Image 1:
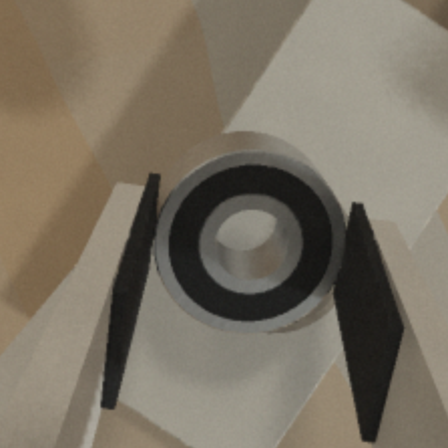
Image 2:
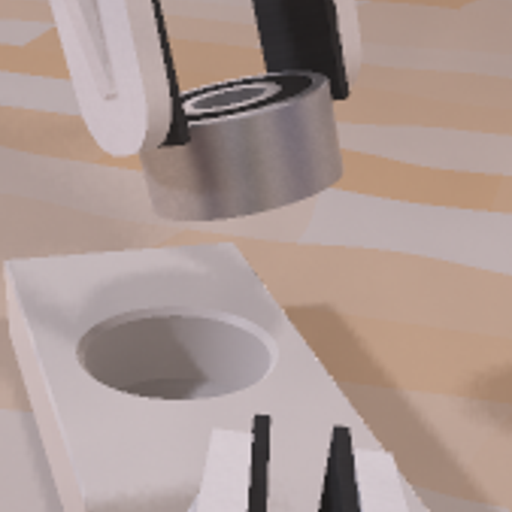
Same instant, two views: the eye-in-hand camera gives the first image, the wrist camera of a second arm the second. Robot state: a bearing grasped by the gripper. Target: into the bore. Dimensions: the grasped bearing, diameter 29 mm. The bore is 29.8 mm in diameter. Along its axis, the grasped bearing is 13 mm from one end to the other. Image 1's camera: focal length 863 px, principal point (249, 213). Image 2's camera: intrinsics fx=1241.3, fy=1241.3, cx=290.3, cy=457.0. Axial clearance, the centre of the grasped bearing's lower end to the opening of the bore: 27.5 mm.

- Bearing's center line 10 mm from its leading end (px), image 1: (249, 238)
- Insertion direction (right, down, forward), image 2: [-0.05, 0.84, 0.53]
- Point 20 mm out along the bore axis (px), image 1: (278, 263)
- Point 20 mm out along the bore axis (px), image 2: (178, 232)
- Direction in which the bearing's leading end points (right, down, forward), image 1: [-0.10, -0.29, 0.95]

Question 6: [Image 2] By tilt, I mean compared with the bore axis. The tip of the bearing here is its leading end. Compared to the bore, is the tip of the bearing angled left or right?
Right.
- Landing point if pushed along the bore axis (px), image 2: (242, 353)
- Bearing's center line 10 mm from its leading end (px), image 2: (233, 120)
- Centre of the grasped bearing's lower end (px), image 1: (243, 218)
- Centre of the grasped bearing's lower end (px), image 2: (247, 187)

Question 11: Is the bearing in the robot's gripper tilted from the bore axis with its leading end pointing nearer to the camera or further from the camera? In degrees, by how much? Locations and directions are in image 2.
Nearer, 6°

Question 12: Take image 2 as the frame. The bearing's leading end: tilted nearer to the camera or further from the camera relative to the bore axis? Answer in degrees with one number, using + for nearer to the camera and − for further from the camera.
+6

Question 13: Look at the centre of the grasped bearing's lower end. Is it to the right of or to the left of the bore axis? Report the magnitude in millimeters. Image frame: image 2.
Right, 10 mm

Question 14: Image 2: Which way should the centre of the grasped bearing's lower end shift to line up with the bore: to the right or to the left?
Left
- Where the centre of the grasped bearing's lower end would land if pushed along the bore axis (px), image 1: (241, 209)
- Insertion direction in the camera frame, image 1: [-0.02, -0.06, 1.00]
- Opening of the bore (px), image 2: (178, 349)
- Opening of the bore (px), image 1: (273, 251)
